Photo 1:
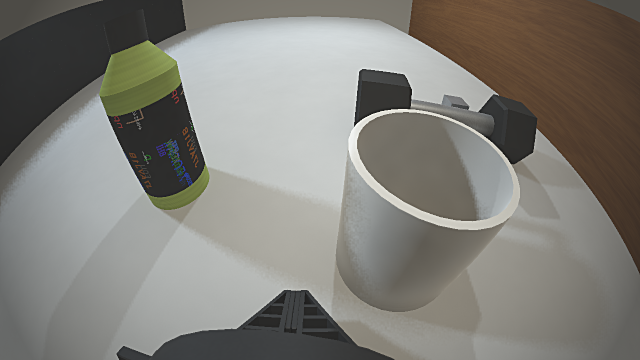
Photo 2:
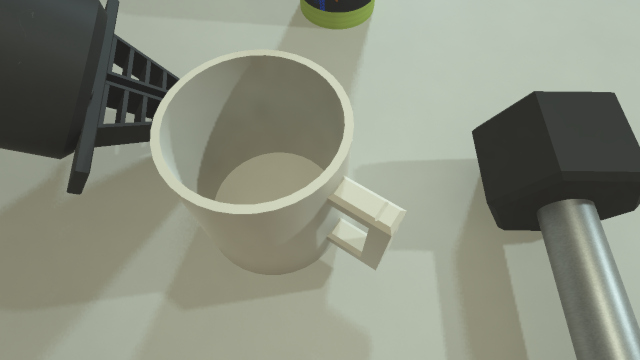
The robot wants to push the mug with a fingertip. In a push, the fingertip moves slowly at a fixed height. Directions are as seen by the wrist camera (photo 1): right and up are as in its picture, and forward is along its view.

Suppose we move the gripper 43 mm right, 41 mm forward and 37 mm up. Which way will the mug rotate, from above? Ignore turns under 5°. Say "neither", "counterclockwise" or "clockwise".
clockwise

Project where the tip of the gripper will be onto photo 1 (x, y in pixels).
(367, 221)

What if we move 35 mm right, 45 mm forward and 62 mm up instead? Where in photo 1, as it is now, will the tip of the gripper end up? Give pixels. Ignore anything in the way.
(354, 183)
